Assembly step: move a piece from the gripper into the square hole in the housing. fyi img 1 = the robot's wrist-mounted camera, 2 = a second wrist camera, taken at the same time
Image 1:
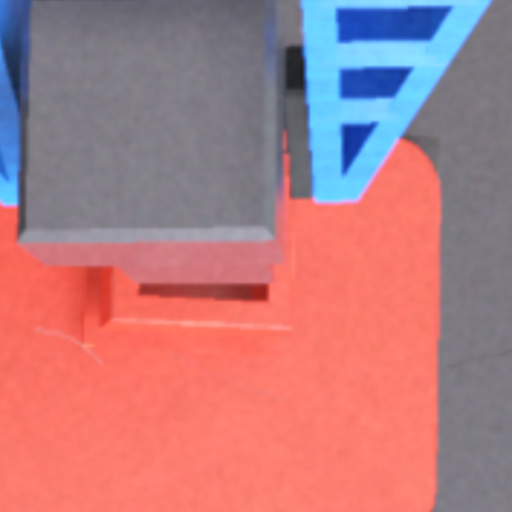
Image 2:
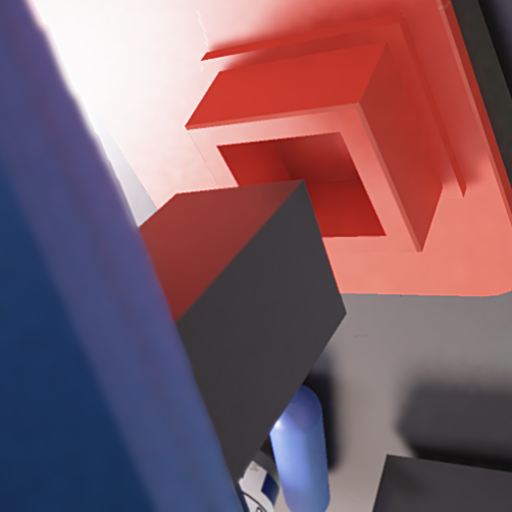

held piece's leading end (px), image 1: (205, 214)
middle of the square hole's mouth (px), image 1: (206, 234)
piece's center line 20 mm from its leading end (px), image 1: (184, 178)
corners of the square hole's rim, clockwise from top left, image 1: (143, 164), (272, 173), (268, 302), (137, 296)
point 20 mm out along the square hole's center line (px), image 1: (237, 207)
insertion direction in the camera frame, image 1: [-0.22, 0.13, 0.97]
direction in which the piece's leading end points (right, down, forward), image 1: [0.06, 0.16, 0.99]
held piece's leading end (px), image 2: (259, 251)
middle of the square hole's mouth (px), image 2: (300, 190)
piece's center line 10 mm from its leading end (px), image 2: (216, 300)
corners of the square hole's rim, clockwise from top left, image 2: (215, 145), (340, 131), (386, 236), (267, 238)
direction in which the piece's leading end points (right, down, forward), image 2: [0.54, -0.46, 0.70]
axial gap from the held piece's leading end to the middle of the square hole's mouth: 12.4 mm
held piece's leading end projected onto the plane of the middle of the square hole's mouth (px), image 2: (295, 176)
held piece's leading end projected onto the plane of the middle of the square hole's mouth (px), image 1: (187, 230)
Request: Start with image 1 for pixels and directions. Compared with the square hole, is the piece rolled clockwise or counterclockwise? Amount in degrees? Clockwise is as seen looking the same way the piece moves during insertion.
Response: 1° counterclockwise
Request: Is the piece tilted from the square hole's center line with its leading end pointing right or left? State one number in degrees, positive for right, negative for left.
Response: 16
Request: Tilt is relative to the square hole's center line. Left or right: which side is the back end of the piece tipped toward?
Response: Left
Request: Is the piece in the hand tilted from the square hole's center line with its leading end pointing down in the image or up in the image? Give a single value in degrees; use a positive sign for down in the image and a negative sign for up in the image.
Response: 1
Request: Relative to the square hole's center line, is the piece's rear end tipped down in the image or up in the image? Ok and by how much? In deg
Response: 1° up
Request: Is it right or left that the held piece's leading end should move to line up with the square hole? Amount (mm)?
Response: 2.3 mm right
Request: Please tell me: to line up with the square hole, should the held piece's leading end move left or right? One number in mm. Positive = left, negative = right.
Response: -2.3
